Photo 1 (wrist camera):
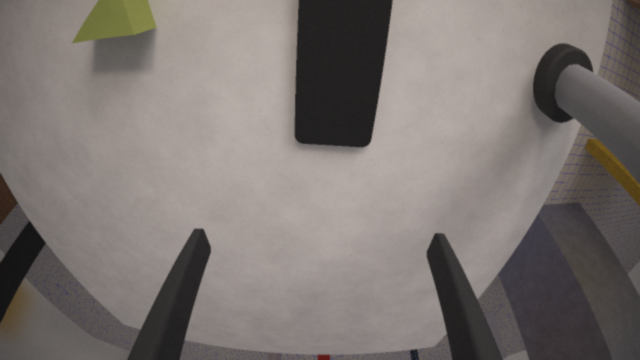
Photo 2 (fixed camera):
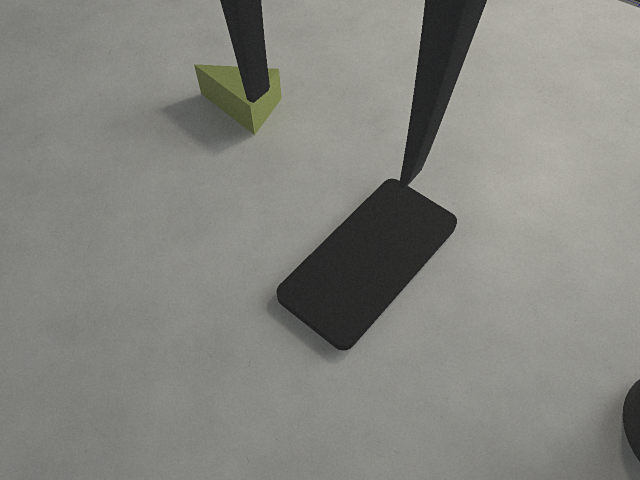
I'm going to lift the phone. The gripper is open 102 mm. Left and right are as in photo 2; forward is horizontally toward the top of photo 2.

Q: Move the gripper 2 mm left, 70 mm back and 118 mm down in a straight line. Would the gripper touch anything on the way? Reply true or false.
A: false
